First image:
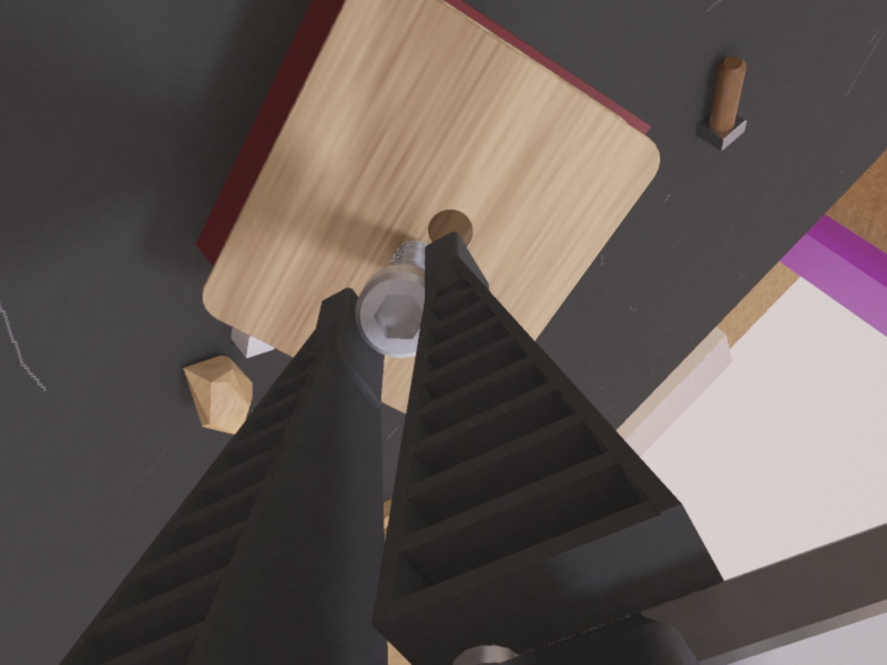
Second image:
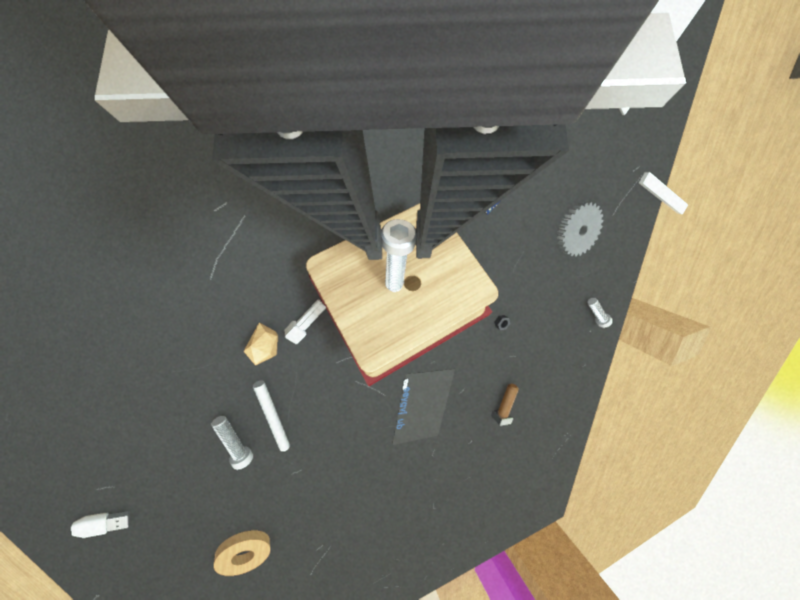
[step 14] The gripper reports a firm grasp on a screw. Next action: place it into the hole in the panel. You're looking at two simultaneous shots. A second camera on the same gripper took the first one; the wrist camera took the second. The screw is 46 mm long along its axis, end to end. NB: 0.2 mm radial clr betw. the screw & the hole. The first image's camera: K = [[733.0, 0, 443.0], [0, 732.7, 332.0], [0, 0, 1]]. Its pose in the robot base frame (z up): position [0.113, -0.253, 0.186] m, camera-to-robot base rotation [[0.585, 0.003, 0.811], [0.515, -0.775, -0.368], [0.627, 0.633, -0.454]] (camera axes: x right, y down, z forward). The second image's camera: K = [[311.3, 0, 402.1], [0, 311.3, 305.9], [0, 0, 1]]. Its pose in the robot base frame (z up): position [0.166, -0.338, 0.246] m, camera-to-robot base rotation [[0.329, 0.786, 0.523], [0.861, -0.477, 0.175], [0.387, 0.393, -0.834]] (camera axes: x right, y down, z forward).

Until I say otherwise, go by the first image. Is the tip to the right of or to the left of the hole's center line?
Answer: Left
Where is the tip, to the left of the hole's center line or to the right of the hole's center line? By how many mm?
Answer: Left, 8.0 mm
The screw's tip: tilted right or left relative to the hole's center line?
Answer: Right
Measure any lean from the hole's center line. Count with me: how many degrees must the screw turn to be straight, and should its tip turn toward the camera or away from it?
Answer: 8 degrees, toward the camera.
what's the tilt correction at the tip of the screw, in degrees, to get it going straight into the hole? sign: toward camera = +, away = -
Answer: +8°
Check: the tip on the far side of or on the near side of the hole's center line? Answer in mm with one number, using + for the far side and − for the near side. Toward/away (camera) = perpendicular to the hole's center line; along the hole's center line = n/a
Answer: 6.7
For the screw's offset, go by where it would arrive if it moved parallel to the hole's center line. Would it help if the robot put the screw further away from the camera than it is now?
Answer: No
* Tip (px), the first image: (414, 260)
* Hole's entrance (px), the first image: (450, 231)
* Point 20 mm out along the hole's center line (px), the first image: (451, 261)
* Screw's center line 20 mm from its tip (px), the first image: (409, 281)
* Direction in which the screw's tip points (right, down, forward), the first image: [0.02, -0.30, 0.95]
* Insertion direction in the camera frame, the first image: [0.00, -0.43, 0.90]
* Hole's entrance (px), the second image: (412, 282)
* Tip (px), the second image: (394, 284)
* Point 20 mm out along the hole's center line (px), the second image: (414, 267)
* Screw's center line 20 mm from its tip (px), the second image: (396, 264)
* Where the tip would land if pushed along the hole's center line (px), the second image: (394, 285)
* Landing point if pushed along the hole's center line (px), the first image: (414, 258)
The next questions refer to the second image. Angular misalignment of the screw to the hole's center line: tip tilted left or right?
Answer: Left
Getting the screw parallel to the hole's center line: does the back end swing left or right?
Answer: Left
